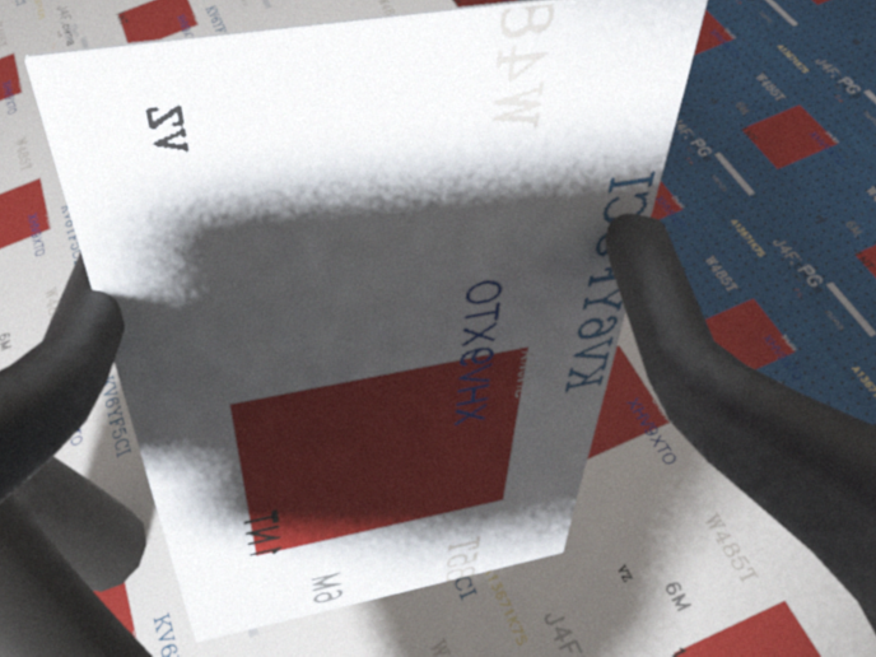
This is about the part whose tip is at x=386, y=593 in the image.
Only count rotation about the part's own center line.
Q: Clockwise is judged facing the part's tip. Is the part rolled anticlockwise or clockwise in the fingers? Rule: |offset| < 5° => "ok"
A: clockwise
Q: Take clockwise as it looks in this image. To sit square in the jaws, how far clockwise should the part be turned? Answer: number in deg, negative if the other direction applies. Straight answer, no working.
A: 15
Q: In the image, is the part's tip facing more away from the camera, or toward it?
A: away
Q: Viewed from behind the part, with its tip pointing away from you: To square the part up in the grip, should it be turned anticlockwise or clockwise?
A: clockwise
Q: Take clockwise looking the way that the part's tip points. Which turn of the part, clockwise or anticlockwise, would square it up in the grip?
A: clockwise
